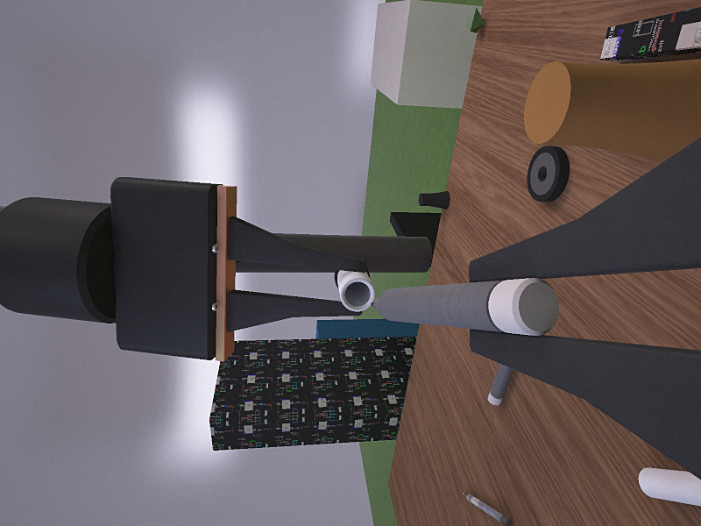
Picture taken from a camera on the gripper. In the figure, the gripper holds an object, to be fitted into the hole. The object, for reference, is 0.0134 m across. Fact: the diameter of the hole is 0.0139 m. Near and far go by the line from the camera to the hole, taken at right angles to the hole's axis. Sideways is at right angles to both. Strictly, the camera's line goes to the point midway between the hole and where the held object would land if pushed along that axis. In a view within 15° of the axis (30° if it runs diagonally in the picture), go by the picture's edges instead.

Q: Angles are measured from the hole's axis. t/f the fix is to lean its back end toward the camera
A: false
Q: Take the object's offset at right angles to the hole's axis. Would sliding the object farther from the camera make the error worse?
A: No
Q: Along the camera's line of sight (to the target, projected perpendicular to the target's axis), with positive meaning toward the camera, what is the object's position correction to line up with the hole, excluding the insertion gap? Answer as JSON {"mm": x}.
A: {"mm": -2}
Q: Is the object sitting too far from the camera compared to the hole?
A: No
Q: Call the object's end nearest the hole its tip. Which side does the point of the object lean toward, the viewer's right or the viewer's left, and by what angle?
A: The viewer's left, 19°
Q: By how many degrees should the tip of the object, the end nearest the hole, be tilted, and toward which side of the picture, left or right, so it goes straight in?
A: 19° to the right
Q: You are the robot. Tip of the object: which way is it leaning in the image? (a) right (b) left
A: b
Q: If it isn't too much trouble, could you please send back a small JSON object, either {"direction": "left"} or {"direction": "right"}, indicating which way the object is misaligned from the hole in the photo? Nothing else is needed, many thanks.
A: {"direction": "right"}
